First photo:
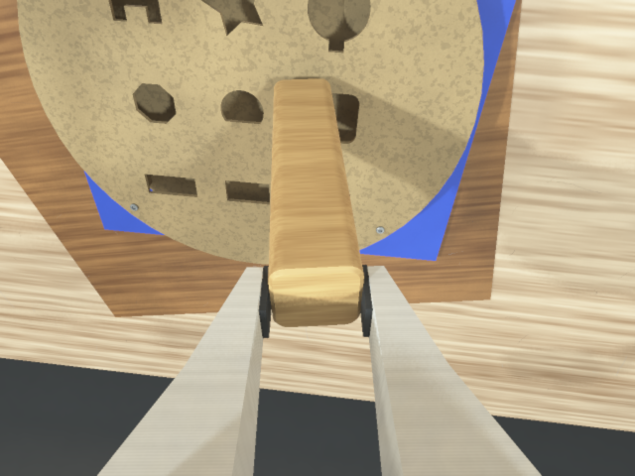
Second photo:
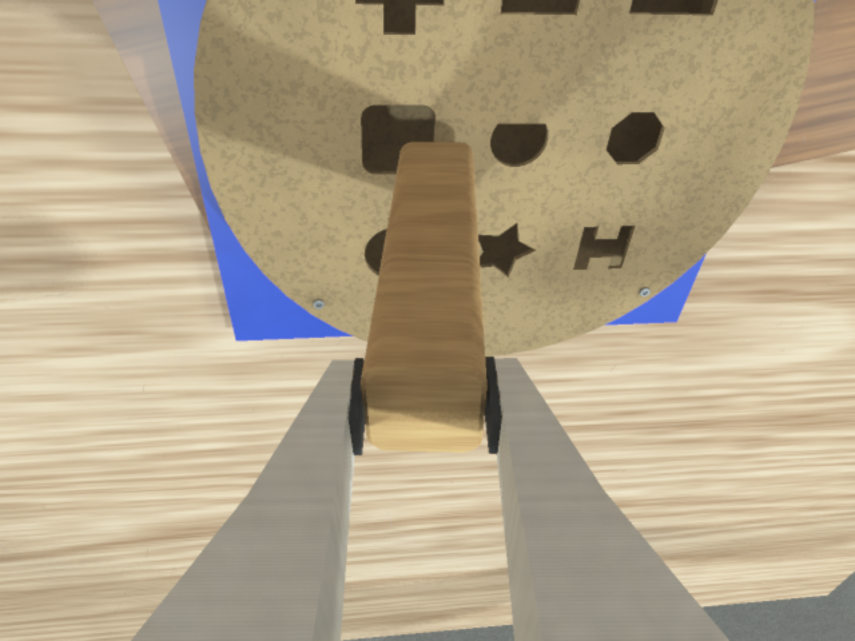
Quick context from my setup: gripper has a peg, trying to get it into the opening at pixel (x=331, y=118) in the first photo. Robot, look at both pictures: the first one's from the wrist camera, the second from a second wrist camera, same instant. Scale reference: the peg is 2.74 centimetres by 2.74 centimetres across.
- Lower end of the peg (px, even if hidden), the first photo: [302, 104]
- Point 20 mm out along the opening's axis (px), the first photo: [328, 137]
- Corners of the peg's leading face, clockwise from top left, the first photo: [275, 81], [328, 79], [327, 126], [279, 128]
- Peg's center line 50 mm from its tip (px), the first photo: [306, 162]
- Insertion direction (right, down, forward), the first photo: [0.09, -0.65, 0.75]
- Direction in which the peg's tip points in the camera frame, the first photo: [-0.06, -0.69, 0.72]
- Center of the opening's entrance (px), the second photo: [398, 140]
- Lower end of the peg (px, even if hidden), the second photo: [436, 175]
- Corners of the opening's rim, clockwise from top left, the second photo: [360, 104], [436, 104], [432, 173], [362, 174]
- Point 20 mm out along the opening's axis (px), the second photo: [402, 165]
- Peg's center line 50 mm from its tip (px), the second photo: [432, 244]
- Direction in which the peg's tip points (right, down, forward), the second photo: [0.04, -0.63, 0.78]
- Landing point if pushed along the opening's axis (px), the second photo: [433, 165]
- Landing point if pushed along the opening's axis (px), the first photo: [304, 97]
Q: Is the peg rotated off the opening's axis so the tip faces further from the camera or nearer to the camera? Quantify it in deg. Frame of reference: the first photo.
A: Nearer, 1°
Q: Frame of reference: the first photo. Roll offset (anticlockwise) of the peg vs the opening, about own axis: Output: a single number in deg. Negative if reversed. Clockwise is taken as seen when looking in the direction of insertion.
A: +3
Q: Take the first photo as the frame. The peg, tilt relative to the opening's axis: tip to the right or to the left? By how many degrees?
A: Left, 9°
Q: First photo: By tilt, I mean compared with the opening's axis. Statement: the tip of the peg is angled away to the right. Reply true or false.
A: false
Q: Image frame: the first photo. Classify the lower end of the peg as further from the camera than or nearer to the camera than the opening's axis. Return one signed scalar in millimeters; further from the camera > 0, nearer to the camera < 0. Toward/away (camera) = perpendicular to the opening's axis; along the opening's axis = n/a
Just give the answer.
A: -8.1
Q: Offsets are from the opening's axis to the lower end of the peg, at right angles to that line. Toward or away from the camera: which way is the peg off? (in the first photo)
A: Toward the camera
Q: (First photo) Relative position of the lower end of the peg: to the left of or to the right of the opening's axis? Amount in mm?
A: Left, 15.6 mm
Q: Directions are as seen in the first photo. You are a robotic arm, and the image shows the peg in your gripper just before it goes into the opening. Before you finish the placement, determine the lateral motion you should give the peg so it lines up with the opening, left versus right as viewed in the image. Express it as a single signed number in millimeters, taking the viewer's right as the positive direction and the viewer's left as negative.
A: +15.6 mm
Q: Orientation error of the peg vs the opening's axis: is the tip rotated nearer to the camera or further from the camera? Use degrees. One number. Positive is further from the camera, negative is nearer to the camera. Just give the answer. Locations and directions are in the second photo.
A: +4
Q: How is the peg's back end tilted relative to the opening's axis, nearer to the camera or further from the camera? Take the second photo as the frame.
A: Nearer
